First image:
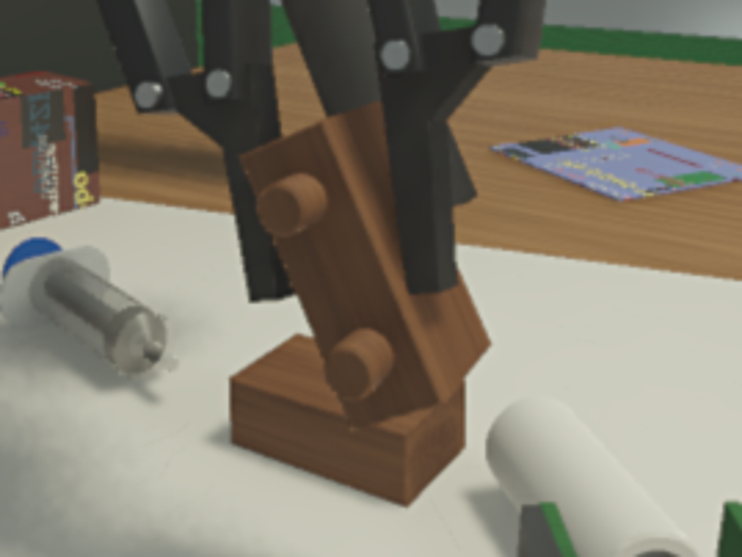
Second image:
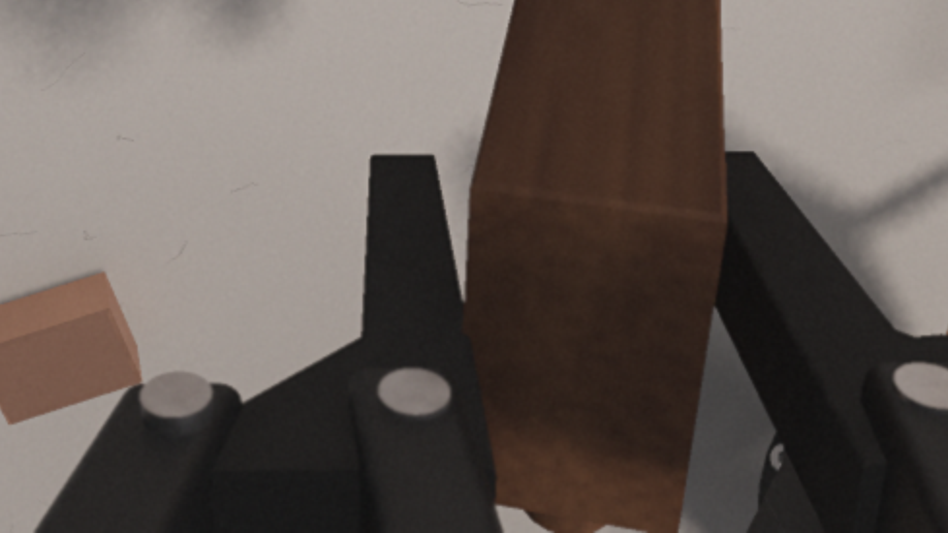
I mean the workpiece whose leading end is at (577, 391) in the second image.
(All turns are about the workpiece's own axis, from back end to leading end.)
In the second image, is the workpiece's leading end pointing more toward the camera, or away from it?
Away
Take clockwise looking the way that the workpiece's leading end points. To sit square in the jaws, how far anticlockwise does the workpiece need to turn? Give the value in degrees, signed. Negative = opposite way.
14.4
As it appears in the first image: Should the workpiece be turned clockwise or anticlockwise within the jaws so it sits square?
Clockwise
